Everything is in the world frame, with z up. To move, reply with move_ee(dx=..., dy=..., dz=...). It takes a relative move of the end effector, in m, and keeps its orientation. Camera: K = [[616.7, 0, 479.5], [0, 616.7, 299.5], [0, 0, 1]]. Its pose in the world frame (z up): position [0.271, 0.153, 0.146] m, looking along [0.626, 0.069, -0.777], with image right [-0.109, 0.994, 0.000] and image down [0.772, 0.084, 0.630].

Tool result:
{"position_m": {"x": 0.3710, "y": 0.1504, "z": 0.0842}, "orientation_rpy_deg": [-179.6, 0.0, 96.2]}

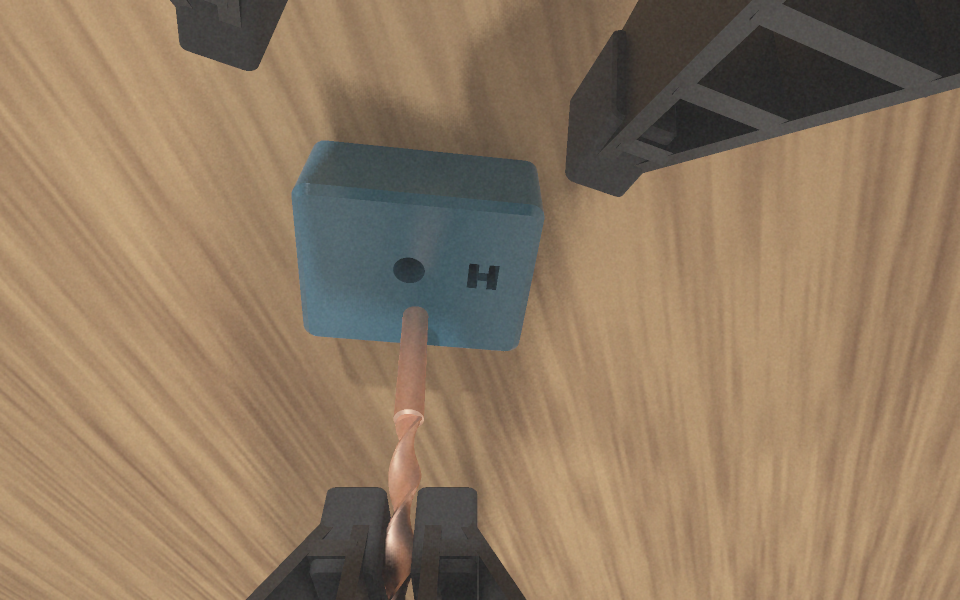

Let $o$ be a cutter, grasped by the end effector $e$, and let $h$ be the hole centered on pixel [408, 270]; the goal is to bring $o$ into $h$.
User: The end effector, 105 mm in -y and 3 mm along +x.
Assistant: move_ee(dx=0.0030, dy=-0.1050, dz=0.0000)
